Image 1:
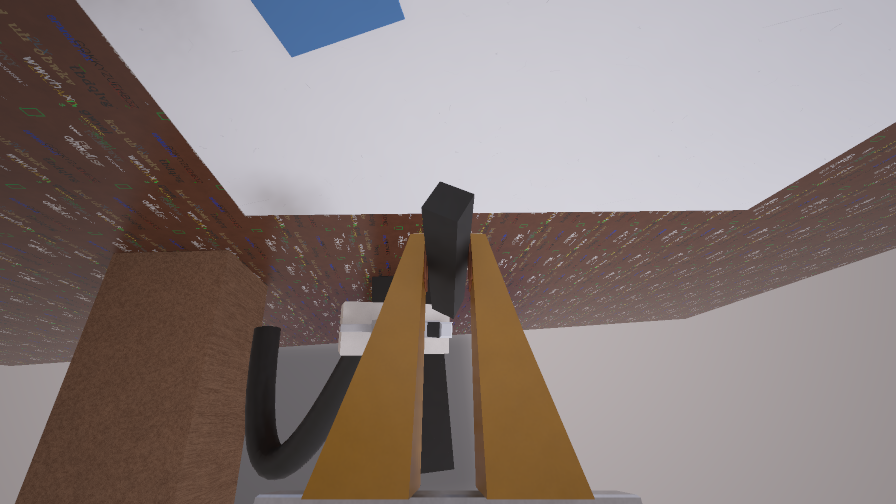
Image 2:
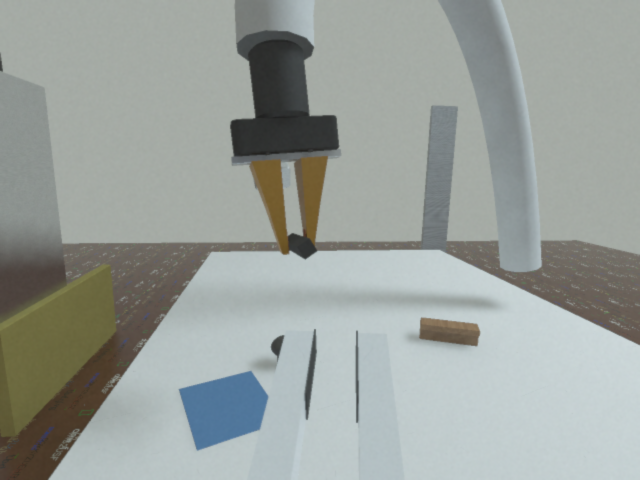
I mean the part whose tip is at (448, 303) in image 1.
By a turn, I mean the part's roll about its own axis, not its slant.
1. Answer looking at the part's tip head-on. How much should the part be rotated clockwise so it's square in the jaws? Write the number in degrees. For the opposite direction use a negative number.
27

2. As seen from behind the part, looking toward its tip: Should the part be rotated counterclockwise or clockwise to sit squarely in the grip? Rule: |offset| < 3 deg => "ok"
Counterclockwise
